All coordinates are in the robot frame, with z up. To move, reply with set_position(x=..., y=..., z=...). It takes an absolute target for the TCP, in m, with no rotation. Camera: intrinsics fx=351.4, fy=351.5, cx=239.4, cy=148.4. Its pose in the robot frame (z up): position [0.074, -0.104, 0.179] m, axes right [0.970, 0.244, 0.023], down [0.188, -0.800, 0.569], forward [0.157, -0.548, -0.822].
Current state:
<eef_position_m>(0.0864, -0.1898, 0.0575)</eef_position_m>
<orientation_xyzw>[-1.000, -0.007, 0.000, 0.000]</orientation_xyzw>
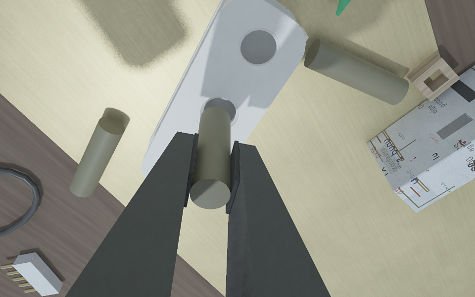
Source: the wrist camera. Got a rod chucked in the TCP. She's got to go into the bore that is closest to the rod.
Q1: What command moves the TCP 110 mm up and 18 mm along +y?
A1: set_position(x=0.0864, y=-0.1718, z=0.1675)

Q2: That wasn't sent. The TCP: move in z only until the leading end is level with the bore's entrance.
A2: set_position(x=0.0864, y=-0.1898, z=0.0511)
